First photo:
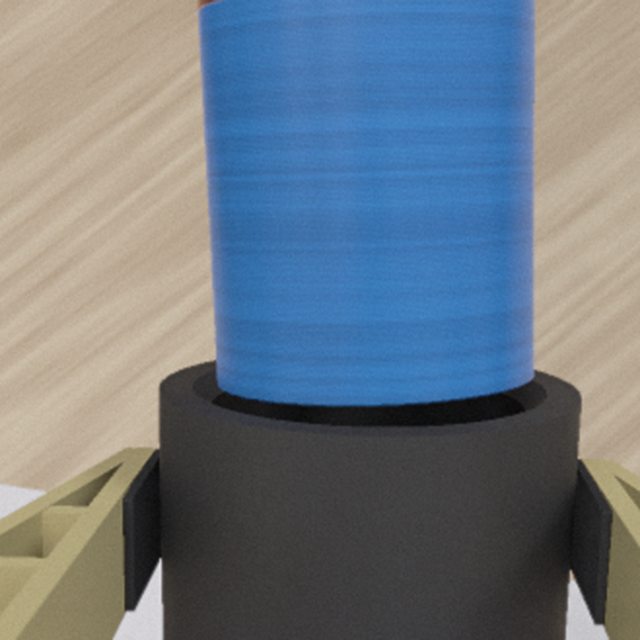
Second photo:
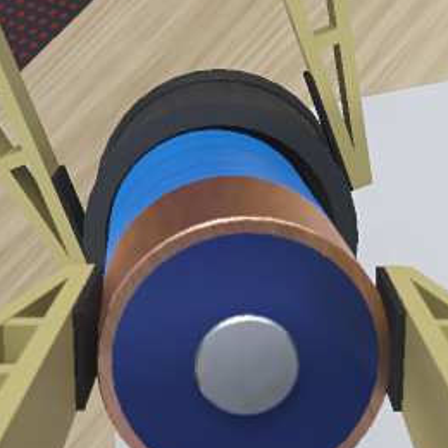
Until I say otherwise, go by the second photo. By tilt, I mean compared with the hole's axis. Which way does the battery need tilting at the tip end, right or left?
Right
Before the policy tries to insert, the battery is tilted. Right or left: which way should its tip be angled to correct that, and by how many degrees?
Right, 4 degrees
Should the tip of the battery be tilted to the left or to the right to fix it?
The tip should be tilted to the right.
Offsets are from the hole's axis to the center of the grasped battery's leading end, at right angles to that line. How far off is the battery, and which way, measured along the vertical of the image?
1.7 mm toward the top
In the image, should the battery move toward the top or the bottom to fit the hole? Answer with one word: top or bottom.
bottom
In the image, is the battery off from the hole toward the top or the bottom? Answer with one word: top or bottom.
top
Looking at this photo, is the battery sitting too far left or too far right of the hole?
It's sitting too far left.
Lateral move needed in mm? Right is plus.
1.3 mm
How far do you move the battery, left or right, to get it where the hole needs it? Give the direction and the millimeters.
1.3 mm right
